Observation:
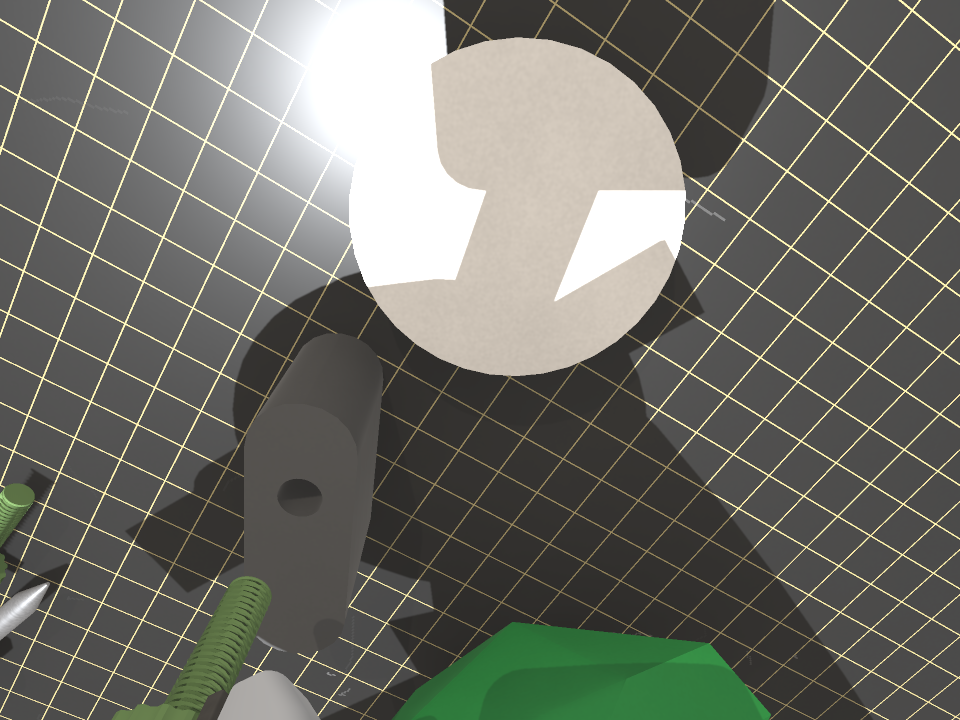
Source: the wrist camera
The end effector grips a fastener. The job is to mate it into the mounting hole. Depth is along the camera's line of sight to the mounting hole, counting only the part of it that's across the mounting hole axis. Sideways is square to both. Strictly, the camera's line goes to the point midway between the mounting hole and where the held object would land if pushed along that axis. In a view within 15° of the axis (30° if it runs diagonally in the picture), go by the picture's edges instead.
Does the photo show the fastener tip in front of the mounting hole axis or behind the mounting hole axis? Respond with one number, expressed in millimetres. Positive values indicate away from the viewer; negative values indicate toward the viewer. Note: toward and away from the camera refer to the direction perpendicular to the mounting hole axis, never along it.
2

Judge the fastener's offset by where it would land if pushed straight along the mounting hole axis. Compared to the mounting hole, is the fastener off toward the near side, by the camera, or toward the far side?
Toward the far side, 2 mm.

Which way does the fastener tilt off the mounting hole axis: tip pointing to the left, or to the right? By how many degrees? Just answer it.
Right, 2 degrees

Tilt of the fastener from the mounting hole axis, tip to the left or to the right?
Right

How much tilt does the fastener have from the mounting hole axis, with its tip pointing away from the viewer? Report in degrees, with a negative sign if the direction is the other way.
1

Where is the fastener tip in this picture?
(250, 593)

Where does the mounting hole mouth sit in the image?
(299, 497)

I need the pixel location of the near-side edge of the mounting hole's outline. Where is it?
(307, 480)

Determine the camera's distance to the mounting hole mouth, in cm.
11.2 cm

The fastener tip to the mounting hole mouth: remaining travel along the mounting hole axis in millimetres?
20 mm

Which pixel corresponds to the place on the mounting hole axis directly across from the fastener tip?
(262, 586)
